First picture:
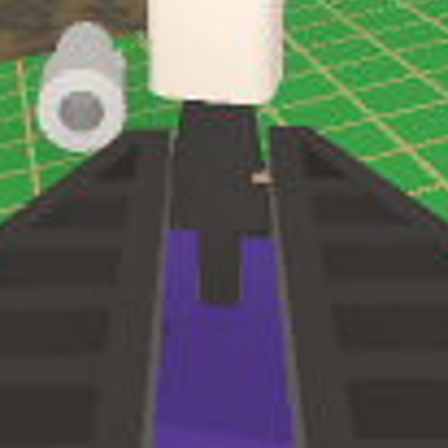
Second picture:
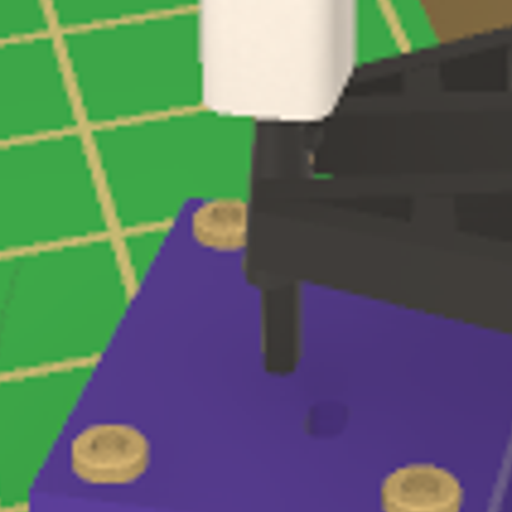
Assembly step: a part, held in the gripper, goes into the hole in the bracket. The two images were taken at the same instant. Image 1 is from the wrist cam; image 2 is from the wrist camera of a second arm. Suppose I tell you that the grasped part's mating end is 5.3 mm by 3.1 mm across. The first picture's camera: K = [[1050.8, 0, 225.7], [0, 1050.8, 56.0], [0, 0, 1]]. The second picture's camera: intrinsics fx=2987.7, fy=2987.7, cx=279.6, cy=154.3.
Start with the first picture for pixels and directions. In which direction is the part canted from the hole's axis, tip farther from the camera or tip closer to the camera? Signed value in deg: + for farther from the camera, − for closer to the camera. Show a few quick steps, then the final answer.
Tip at [218, 298]
30 mm back along its center line: [217, 63]
If it were straight, that would be at [215, 63]
The difference has a component of 0.2 px closer to the camera
At about 3.33 px/mm, that's 0.2 / 3.33 = 0.1 mm
Its rear end leans asin(0.1 / 30) = 0° that way
Answer: 0
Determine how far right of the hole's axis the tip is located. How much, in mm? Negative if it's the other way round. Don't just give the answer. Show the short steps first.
Tip at [218, 298], hole at [150, 325]
Gap along the axis ≈ 1.0 mm
Pushed straight in, it lands at [218, 305]
Its miss has a component of 68.5 px right
Scale that way ≈ 8.51 px/mm
Offset = 68.5 / 8.51 = 8.0 mm
Answer: 8.0
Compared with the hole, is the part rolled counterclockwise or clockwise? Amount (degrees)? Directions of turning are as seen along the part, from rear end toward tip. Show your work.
Across its tip, its midline runs from [197, 296] to [240, 301]
Matched to the hole, that would run from [197, 295] to [240, 301]
So it's rolled about 0°
Answer: 0°
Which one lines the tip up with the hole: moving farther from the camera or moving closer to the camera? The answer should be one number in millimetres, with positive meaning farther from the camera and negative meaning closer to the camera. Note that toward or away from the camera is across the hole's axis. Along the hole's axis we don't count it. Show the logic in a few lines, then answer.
The first picture: tip at [218, 298], hole at [150, 325]
The second picture: tip at [282, 360], hole at [326, 419]
Let g be the gap along the axis, d the offset away from the first picture's camera, and s the offset to the right in the first picture
s ≈ 8.1 mm
In the first picture it looks 2.6 mm out along the axis: 0.82 g + 0.57 d - 0.02 s = 2.6
In the second picture it looks -3.9 mm across the axis (right is positive): -1.0 d - 0.05 s = -3.9
Solving: g = 0.9 mm, d = 3.5 mm
Answer: -3.5
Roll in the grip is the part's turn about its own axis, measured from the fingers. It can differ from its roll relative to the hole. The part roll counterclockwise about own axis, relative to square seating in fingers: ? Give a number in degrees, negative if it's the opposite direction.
-14
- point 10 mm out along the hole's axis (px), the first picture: [147, 250]
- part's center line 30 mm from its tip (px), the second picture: [279, 58]
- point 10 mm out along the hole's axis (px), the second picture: [326, 321]
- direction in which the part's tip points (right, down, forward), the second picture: [0.01, 0.88, 0.48]
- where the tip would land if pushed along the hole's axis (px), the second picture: [282, 369]
